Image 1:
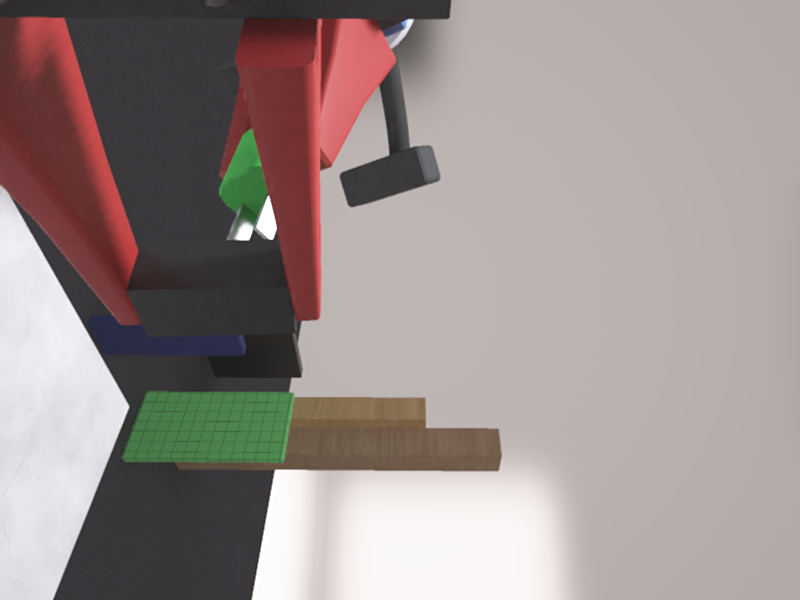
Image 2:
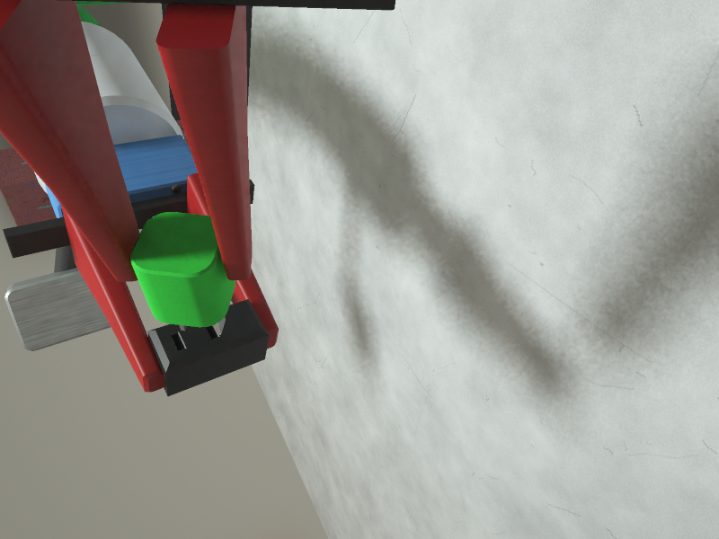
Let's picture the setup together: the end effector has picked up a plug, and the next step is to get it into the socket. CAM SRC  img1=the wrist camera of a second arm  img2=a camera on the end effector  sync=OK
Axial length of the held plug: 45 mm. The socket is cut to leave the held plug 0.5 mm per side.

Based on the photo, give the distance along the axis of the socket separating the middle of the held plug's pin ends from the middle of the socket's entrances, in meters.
0.011 m
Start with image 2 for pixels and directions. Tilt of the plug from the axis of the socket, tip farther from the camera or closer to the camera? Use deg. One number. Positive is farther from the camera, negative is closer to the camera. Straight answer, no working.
+1
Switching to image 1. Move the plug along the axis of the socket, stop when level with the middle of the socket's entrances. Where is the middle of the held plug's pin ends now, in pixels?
[243, 269]
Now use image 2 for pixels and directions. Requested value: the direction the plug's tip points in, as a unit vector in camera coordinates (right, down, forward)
[-0.06, 0.63, 0.78]
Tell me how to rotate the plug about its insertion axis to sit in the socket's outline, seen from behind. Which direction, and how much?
Counterclockwise, 37 degrees
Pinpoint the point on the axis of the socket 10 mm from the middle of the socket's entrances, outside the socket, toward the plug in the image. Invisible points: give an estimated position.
[195, 319]
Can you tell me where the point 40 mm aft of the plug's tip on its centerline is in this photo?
[181, 252]
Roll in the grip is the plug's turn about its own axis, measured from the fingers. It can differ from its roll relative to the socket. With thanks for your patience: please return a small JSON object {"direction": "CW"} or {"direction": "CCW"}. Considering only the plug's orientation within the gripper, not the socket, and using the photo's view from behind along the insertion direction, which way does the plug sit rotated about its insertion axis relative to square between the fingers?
{"direction": "CW"}
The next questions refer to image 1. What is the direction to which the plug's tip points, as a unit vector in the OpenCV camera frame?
[-0.12, 0.78, -0.62]
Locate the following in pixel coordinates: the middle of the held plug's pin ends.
[247, 243]
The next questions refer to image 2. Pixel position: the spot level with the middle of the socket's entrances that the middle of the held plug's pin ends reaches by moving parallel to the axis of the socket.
[203, 343]
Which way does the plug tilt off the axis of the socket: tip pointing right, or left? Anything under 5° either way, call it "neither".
Right
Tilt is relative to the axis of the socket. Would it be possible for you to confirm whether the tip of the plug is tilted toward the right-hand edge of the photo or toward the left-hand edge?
It is tilted toward the right-hand edge.
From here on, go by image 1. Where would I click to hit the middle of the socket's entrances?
[246, 259]
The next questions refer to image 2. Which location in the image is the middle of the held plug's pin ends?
[203, 325]
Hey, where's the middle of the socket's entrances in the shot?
[195, 335]
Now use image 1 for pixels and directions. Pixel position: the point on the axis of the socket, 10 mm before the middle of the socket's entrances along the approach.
[250, 235]
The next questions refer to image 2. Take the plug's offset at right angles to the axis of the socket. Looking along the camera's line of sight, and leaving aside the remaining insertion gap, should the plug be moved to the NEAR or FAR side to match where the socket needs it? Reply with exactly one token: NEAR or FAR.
FAR
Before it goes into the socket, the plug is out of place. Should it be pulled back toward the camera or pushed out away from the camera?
Pushed out
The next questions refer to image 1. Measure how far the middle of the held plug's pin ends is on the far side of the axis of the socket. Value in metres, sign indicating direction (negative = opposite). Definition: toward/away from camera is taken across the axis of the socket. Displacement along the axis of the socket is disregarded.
+0.004
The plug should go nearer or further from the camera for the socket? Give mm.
Nearer, 4 mm.
